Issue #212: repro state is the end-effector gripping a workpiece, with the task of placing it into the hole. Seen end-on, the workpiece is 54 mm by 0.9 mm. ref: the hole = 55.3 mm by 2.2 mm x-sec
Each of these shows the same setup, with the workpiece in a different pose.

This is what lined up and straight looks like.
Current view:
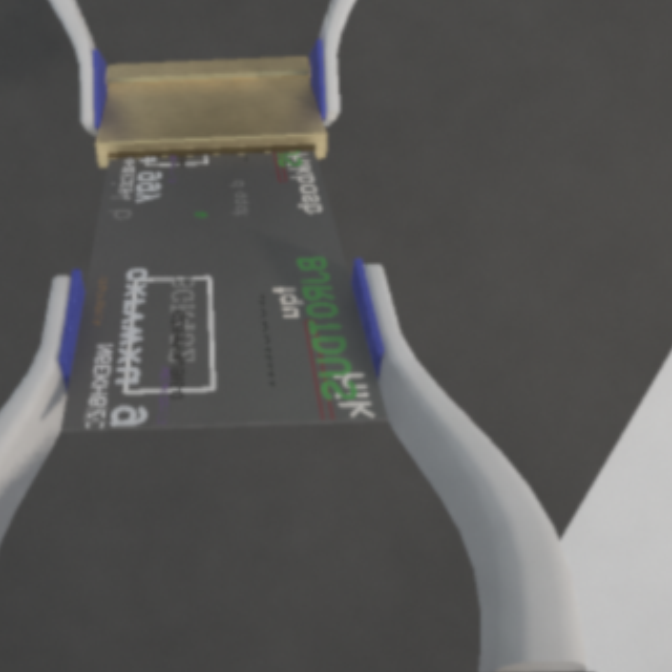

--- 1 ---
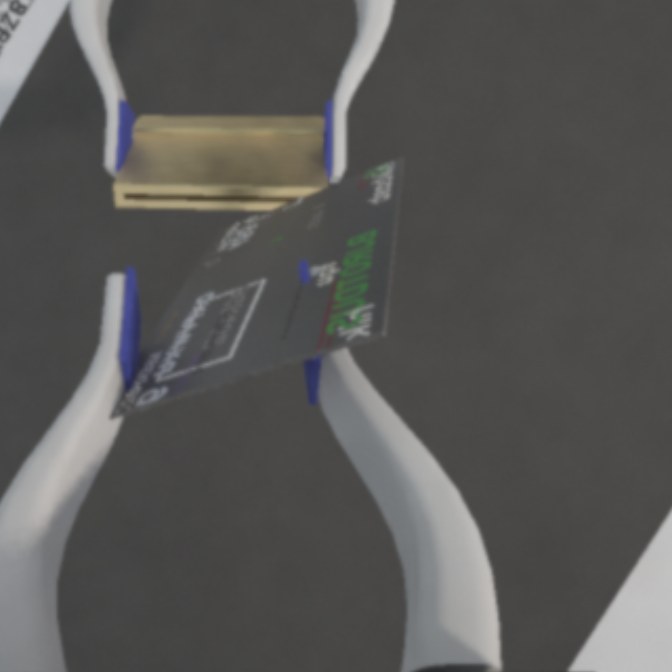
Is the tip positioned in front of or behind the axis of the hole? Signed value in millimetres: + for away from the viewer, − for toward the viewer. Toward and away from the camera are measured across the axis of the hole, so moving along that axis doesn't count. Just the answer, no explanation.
-7.3
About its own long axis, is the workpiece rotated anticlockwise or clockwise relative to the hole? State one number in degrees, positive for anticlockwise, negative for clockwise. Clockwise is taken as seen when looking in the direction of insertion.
28
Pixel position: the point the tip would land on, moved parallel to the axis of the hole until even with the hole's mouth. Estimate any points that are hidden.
(306, 181)

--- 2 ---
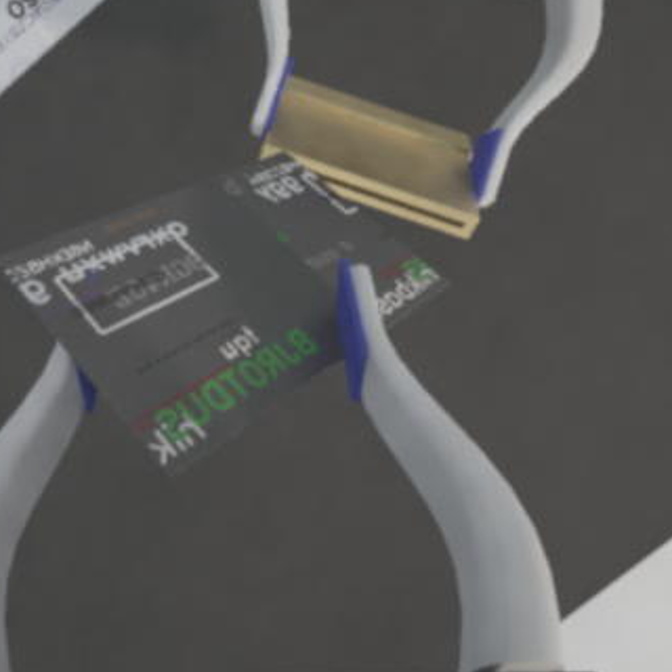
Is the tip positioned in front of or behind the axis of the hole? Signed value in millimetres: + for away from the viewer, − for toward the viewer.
-5.5
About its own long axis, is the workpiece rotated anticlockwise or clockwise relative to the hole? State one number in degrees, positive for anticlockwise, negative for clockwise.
-1
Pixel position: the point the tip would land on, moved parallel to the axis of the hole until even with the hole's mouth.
(363, 174)

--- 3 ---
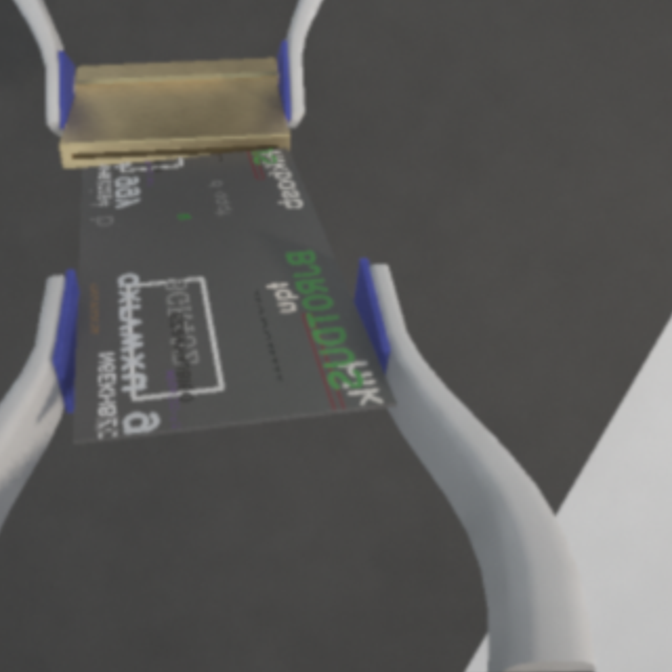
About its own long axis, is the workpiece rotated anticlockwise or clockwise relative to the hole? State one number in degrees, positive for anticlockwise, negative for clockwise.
0
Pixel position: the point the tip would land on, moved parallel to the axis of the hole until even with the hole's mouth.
(186, 152)
